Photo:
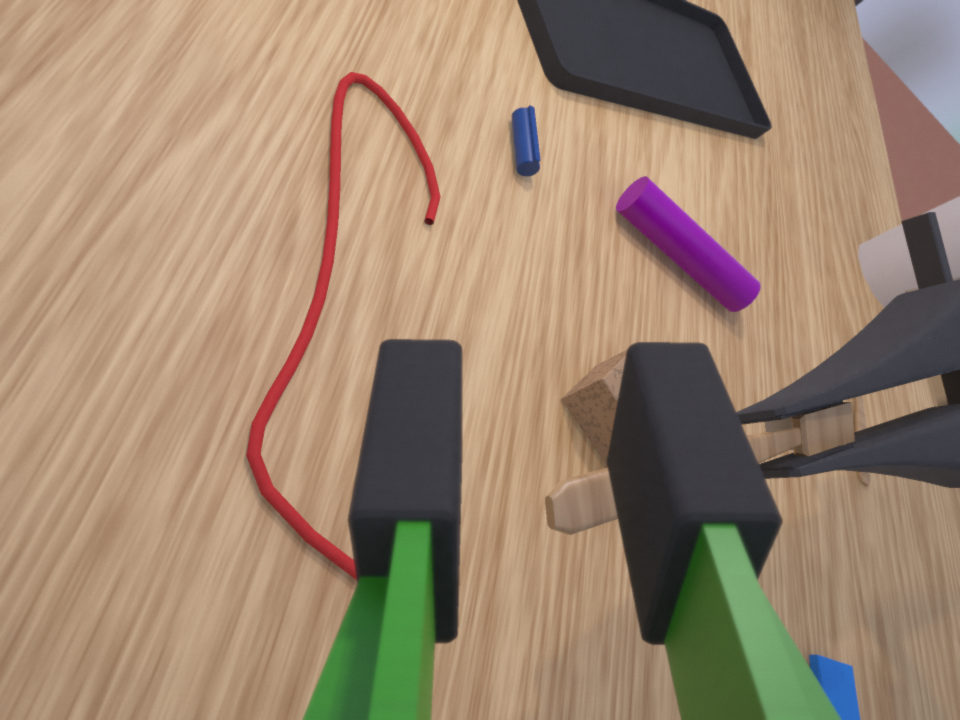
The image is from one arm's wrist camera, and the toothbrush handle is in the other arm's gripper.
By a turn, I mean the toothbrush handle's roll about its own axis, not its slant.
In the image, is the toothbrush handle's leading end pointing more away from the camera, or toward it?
toward
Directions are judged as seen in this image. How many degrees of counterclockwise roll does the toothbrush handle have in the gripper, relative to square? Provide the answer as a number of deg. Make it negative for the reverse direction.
-9
